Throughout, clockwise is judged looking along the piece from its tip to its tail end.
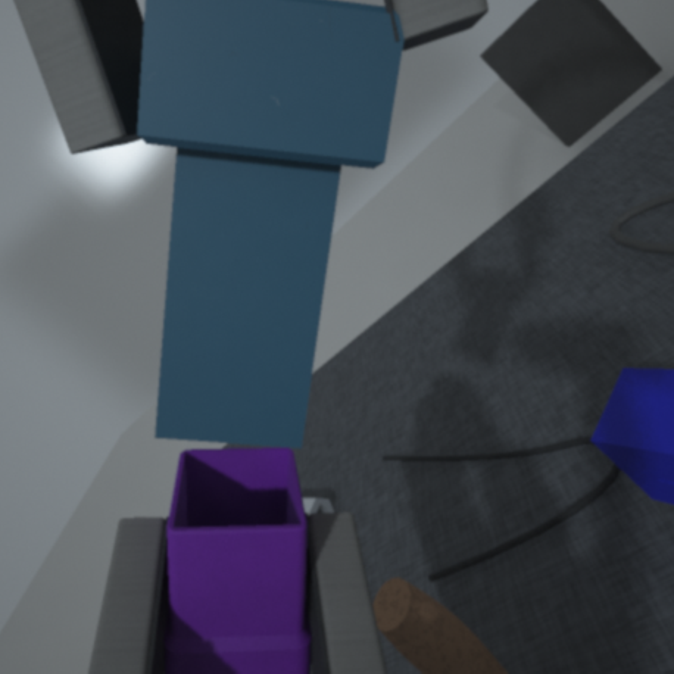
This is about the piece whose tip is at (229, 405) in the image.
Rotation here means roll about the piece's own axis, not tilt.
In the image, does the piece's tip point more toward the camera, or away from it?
away

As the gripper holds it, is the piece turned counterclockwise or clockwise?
clockwise
